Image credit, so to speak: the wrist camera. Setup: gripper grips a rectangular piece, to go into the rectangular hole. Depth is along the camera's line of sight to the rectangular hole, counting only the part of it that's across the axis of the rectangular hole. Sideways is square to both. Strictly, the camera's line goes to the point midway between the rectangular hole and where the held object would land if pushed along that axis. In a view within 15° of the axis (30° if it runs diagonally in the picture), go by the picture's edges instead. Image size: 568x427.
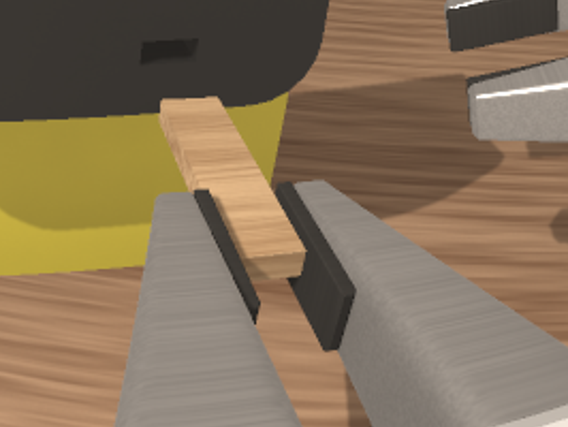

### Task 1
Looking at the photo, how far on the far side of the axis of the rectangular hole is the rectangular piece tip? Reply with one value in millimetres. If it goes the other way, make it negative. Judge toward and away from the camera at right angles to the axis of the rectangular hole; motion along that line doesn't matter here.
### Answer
4.4
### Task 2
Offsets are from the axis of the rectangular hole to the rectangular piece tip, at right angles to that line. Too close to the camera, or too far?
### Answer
Too far.
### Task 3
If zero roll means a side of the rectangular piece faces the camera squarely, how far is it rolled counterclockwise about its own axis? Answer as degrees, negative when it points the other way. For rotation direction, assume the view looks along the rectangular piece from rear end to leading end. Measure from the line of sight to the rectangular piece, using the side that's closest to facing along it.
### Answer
-29
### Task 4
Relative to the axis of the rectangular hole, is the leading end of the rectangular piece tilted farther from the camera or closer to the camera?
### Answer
farther
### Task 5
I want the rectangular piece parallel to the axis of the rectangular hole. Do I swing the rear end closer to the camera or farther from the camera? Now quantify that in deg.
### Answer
farther, 5°
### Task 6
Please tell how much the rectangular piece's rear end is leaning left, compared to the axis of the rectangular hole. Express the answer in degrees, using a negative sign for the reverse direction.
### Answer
1
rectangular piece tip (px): (188, 109)
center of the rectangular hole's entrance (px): (169, 51)
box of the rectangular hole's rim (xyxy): [139, 38, 199, 65]
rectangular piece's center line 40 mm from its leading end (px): (264, 261)
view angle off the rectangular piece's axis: 32°
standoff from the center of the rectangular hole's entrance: 10.7 mm
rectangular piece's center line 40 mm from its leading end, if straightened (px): (276, 275)
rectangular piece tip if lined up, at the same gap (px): (187, 84)
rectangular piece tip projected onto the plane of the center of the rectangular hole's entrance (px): (170, 76)
